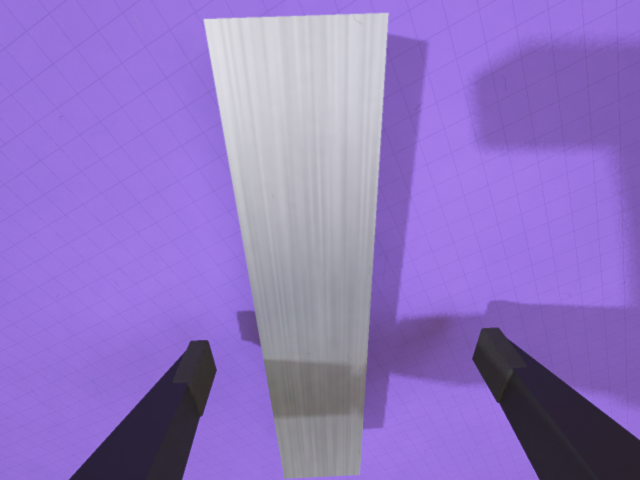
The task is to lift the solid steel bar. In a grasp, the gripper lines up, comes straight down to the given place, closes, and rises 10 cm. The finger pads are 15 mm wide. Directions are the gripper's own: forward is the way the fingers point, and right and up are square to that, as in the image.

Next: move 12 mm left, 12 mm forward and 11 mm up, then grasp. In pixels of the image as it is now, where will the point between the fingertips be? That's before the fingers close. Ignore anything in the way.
[313, 308]

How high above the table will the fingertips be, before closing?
7 mm

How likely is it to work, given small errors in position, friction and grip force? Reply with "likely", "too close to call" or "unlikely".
likely
